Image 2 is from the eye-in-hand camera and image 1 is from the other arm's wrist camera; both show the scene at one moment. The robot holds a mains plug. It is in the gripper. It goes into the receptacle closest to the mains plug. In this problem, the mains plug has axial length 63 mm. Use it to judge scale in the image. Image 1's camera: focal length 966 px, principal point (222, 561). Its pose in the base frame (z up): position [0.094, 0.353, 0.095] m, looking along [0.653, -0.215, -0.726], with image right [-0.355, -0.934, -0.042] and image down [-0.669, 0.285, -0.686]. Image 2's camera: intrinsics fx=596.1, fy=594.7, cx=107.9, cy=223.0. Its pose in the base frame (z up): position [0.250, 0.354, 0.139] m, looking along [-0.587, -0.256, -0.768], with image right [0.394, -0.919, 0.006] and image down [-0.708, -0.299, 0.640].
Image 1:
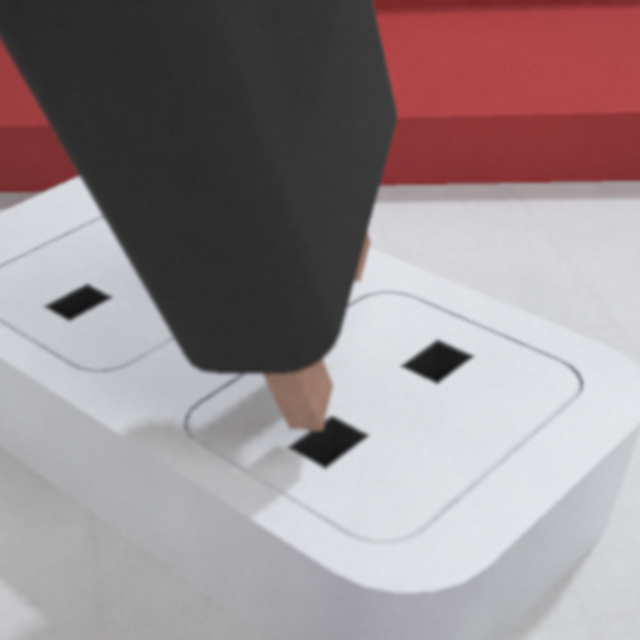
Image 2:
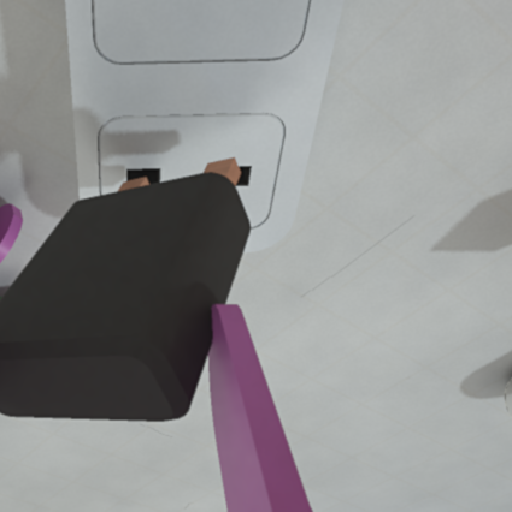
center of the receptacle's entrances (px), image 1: (385, 399)
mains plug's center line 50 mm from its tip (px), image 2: (94, 330)
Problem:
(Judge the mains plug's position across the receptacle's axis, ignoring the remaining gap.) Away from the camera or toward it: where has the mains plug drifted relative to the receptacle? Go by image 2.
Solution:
Toward it
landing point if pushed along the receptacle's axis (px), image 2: (176, 156)
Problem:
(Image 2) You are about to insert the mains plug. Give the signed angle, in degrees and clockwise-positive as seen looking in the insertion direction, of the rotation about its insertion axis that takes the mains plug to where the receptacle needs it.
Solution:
+26°
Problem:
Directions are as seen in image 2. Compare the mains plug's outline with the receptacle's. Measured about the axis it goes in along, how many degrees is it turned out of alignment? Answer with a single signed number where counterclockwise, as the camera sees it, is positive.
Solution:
+26 degrees
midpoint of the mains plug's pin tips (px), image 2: (179, 176)
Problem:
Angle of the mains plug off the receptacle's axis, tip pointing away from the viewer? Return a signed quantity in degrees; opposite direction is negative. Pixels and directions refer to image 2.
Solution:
+7
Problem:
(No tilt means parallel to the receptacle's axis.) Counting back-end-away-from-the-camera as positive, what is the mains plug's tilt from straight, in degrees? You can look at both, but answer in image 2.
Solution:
-7 degrees
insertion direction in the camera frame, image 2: [-0.01, -0.64, 0.77]
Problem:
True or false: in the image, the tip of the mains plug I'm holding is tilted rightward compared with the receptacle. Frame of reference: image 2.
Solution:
True
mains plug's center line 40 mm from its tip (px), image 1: (224, 40)
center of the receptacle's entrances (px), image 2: (188, 177)
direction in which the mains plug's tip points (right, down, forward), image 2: [0.37, -0.57, 0.73]
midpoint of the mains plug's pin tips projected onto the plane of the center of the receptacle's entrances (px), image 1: (330, 391)
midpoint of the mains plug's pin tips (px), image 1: (332, 335)
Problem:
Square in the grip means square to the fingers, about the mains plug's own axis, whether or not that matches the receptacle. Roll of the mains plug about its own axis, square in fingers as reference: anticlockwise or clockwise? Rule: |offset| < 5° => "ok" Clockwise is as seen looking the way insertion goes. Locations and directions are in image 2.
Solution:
anticlockwise
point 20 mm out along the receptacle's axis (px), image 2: (198, 230)
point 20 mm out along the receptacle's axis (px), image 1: (399, 254)
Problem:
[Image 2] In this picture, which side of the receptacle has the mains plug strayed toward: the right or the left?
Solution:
It has strayed toward the left.
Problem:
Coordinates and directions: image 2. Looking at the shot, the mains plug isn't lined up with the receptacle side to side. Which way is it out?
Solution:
Left
